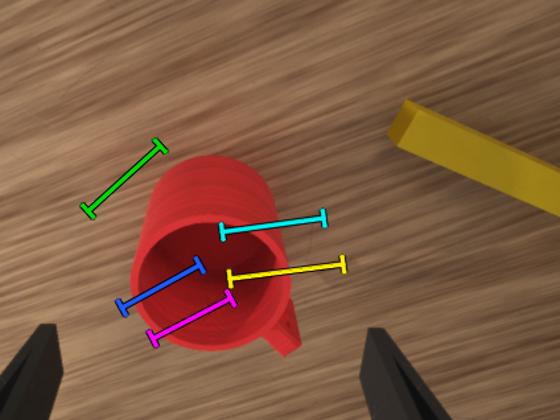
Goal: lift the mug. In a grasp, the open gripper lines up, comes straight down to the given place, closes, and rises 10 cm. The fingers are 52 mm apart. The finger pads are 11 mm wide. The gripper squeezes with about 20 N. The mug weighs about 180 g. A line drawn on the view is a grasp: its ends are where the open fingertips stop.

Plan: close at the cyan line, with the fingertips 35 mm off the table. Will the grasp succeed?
Yes.
